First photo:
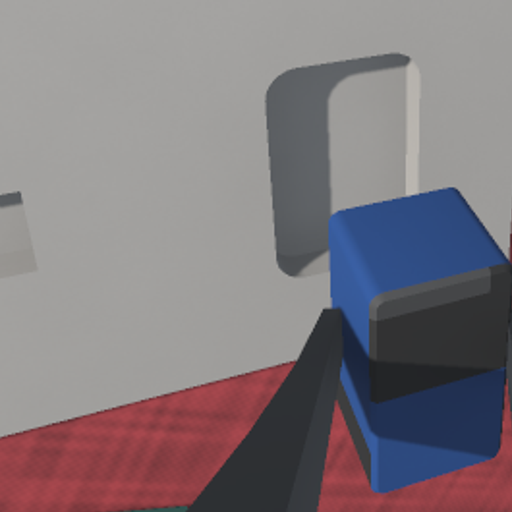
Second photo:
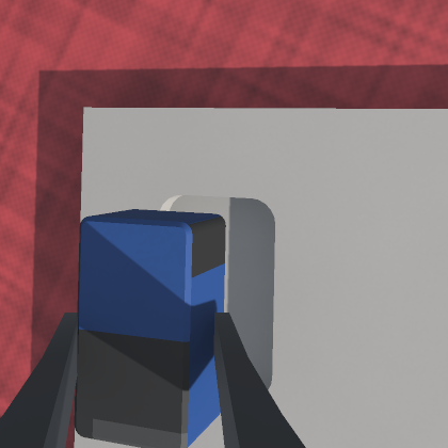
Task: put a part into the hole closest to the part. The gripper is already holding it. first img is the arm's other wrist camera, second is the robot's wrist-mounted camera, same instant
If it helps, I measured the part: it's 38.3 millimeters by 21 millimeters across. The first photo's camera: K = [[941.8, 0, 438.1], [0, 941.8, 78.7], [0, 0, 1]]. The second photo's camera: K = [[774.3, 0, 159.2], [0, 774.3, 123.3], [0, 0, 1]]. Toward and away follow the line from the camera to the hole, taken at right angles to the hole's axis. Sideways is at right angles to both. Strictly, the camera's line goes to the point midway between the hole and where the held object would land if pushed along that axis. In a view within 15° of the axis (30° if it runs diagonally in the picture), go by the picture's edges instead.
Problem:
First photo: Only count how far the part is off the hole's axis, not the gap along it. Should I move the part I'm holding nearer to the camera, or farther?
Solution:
I should move it nearer.

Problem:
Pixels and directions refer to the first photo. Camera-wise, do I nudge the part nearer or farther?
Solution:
nearer

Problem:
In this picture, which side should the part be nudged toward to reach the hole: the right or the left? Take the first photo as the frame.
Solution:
It should be nudged toward the right.
